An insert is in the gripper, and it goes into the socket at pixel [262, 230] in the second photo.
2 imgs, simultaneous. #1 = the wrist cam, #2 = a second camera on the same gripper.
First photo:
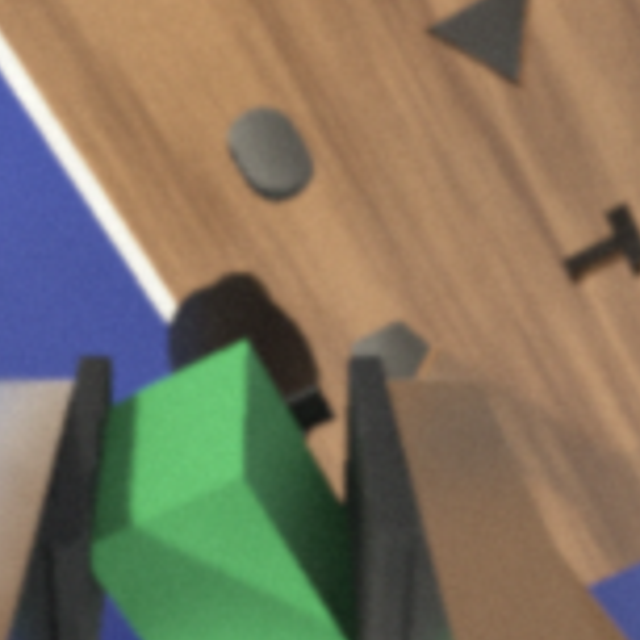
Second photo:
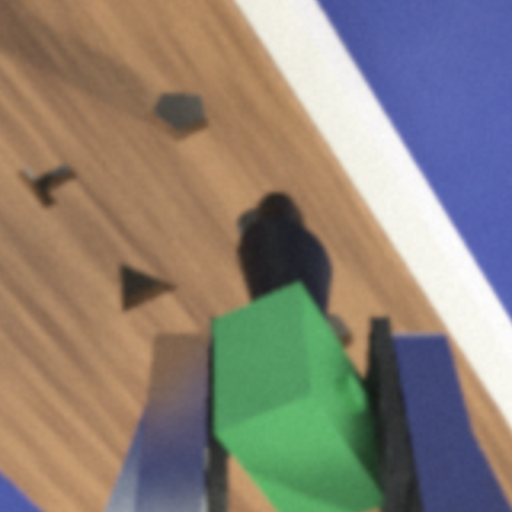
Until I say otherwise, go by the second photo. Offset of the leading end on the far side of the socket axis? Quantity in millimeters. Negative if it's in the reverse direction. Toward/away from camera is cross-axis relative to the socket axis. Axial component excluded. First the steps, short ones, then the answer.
The second photo: leading end at [280, 212], socket at [262, 230]
The first photo: leading end at [246, 309], socket at [270, 155]
Let g be the gap along the axis, d the offset away from the second photo's camera, and s the offset to the right in the second photo
s ≈ 2.1 mm
In the second photo it looks -1.7 mm out along the axis: 0.61 g + 0.79 d - 0.01 s = -1.7
In the first photo it looks 9.8 mm out along the axis: 0.31 g - 0.95 d + 0.01 s = 9.8
Solving: g = 7.4 mm, d = -7.9 mm
=> -7.9

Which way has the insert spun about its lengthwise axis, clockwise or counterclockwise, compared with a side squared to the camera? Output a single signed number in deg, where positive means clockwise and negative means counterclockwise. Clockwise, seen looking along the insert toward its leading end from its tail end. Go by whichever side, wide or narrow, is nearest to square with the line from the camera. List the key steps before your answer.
Across its leading end, its midline runs from [263, 220] to [297, 205]
Square to the camera, that would run from [261, 214] to [299, 211]
So it's rolled about 23° counterclockwise
=> -23

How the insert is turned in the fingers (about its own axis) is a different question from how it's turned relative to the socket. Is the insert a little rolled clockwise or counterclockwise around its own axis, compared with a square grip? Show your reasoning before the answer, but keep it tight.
Across its leading end, its midline runs from [263, 220] to [297, 205]
Square in the fingers, that would run from [261, 213] to [299, 212]
So it's rolled about 29° counterclockwise
=> Counterclockwise

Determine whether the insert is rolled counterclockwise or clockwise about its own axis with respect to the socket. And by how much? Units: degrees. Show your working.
Across its leading end, its midline runs from [263, 220] to [297, 205]
Matched to the socket, that would run from [264, 221] to [297, 204]
So it's rolled about 2° clockwise
=> Clockwise, 2°

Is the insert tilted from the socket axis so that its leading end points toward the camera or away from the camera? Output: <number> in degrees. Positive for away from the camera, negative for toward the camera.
1

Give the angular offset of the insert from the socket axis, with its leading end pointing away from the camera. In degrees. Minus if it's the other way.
1

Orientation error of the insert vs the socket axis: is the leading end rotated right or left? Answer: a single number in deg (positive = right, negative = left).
-1
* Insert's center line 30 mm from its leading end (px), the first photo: [237, 569]
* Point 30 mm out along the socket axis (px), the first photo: [278, 346]
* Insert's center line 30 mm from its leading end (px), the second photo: [300, 425]
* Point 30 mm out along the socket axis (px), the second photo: [271, 430]
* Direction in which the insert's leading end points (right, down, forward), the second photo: [-0.02, -0.57, 0.82]
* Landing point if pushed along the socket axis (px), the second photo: [278, 172]
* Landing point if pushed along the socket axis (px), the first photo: [246, 266]
